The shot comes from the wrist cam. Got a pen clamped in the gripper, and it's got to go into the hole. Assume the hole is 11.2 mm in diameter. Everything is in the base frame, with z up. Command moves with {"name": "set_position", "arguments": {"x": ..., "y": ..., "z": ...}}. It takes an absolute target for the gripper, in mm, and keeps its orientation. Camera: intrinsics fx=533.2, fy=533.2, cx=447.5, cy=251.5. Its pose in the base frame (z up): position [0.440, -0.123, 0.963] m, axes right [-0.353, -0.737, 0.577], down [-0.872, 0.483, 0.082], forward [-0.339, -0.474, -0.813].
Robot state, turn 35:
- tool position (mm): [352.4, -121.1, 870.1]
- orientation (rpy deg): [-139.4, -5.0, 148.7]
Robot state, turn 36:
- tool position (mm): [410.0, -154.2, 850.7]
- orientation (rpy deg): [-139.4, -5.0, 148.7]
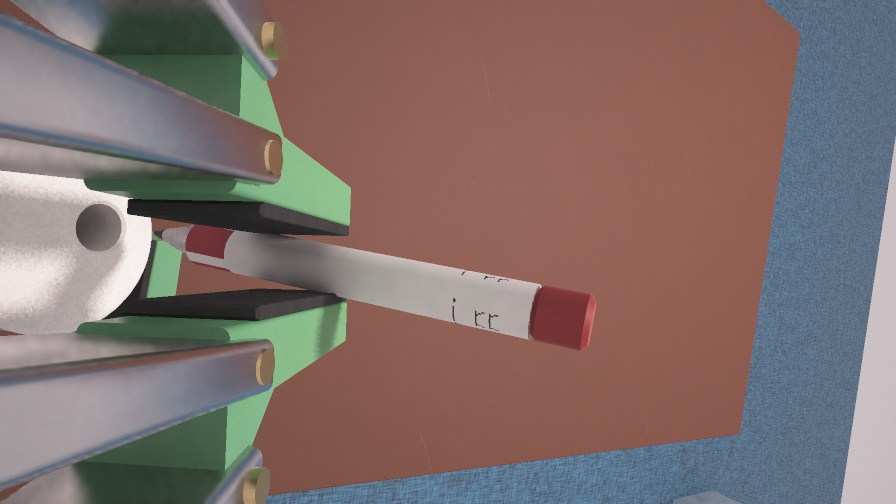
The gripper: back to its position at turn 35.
{"name": "set_position", "arguments": {"x": 352.4, "y": -121.1, "z": 870.1}}
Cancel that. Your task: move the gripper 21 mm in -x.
{"name": "set_position", "arguments": {"x": 389.0, "y": -154.2, "z": 850.7}}
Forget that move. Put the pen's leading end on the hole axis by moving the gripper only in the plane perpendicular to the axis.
{"name": "set_position", "arguments": {"x": 412.6, "y": -150.5, "z": 853.8}}
